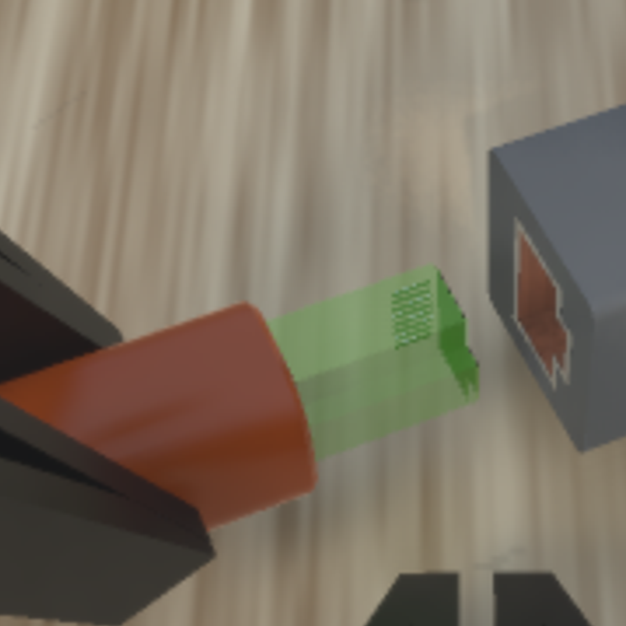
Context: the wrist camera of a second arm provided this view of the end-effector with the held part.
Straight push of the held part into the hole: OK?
Yes. It's lined up and straight, so guide it straight in.
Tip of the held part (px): x=452, y=334
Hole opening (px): x=536, y=304
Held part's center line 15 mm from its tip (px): x=284, y=395
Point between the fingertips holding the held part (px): x=119, y=473

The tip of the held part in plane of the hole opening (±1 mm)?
No
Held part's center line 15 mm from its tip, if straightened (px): x=284, y=395
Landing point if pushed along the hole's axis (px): x=536, y=304
